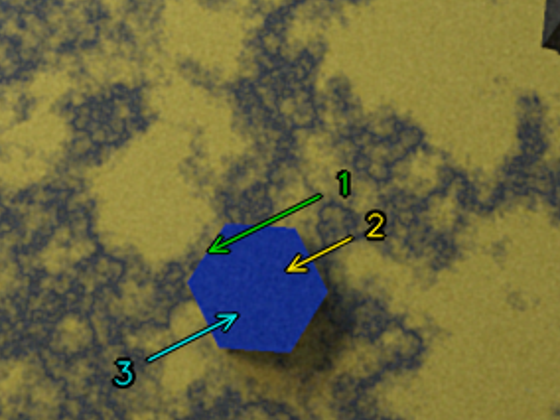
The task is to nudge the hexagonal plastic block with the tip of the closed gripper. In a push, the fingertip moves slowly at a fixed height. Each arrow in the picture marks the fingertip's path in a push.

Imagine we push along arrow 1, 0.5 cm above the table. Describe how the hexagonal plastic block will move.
It slides, and turns counterclockwise by about 50° (seen from above).

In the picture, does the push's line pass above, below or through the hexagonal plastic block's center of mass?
Above it

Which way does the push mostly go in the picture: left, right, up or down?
left

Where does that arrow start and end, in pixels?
From [319, 196] to [210, 251]
